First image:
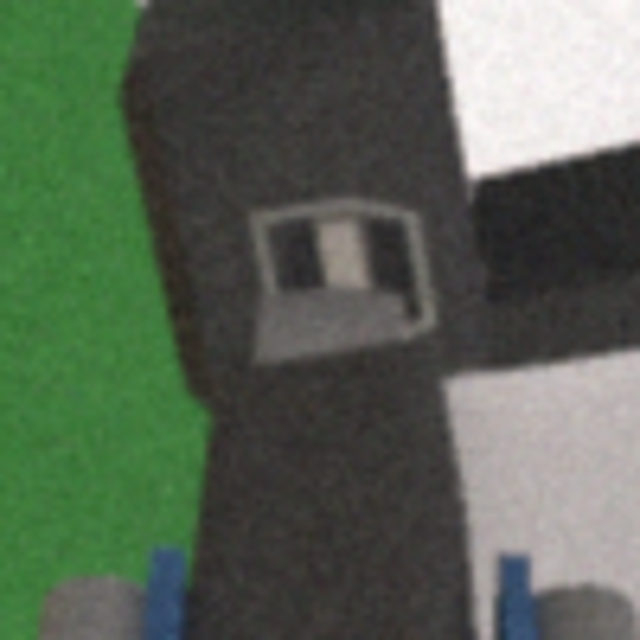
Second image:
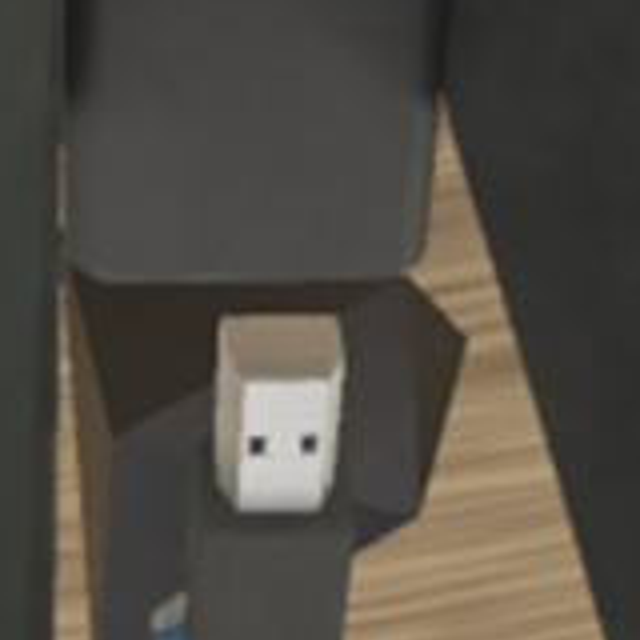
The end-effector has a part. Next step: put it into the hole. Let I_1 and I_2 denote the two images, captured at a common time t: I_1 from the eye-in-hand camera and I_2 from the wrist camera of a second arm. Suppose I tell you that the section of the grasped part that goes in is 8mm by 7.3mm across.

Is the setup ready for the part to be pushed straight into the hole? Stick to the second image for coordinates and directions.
Yes. It's lined up and straight, so guide it straight in.

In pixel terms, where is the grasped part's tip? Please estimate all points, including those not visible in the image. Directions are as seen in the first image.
(341, 352)

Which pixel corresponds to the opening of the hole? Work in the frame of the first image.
(346, 281)

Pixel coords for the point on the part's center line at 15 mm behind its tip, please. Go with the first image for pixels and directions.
(340, 480)

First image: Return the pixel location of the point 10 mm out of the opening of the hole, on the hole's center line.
(346, 352)

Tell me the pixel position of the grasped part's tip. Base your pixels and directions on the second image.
(283, 346)

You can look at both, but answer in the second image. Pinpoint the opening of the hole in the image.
(290, 231)

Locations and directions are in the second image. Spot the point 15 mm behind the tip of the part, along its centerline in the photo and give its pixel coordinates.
(271, 509)

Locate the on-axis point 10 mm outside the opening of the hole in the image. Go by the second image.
(281, 352)

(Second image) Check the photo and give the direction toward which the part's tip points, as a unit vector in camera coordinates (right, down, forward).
[0.00, -0.91, -0.42]

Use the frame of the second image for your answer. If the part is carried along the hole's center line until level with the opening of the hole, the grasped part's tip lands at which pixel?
(291, 229)

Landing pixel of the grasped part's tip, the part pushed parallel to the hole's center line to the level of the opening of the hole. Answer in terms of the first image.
(342, 284)

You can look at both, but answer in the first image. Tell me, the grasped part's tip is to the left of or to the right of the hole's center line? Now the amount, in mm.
0.3 mm left
